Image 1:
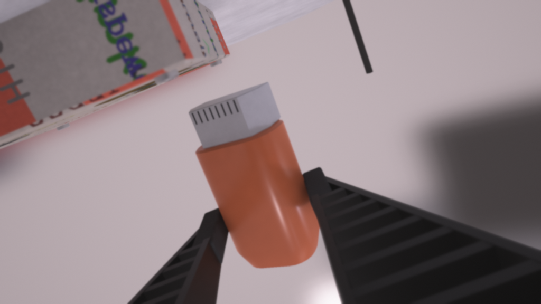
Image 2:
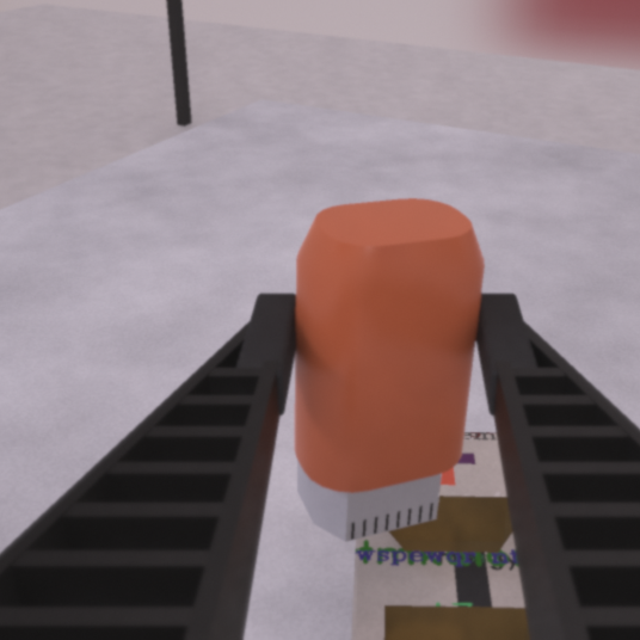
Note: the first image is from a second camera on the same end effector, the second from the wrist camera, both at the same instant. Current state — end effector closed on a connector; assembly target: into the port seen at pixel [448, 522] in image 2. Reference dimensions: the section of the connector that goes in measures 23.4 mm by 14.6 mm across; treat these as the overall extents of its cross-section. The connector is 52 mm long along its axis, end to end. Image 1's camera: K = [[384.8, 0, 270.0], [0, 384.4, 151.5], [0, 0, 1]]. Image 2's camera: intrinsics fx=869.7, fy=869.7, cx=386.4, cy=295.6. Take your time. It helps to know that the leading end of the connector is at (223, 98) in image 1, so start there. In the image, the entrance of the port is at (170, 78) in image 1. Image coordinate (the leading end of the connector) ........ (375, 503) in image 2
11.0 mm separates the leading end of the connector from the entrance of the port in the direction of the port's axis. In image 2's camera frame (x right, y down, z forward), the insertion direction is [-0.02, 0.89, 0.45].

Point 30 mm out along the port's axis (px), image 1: (210, 166)
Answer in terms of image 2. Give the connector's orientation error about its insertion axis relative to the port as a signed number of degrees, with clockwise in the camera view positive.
-23°
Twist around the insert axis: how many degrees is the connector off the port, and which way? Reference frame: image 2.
23°, counterclockwise
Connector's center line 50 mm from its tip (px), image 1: (281, 245)
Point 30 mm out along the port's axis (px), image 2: (458, 386)
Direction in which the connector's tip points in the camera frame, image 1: [-0.34, -0.91, -0.25]
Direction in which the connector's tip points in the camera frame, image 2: [-0.06, 0.89, 0.45]
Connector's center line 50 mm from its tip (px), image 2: (392, 236)
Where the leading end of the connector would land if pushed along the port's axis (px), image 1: (208, 62)
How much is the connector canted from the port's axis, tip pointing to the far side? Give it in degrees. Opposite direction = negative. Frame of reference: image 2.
0
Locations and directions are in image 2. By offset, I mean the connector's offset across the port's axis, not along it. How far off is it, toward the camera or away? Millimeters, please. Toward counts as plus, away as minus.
+8.8 mm
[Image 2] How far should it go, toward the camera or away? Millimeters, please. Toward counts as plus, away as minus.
-8.8 mm
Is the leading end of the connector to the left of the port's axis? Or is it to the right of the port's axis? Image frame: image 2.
Left
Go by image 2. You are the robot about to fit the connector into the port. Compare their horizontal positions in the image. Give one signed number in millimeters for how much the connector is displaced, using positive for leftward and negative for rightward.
+13.4 mm
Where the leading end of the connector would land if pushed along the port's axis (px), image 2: (373, 551)
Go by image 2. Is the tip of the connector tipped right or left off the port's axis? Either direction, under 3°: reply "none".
none
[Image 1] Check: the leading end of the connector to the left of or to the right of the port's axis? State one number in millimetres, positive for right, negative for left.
12.0
